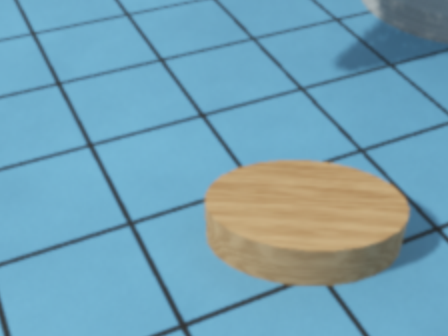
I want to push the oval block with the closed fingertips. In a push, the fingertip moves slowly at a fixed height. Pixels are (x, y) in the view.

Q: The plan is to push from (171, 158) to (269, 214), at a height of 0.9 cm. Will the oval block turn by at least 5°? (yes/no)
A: yes
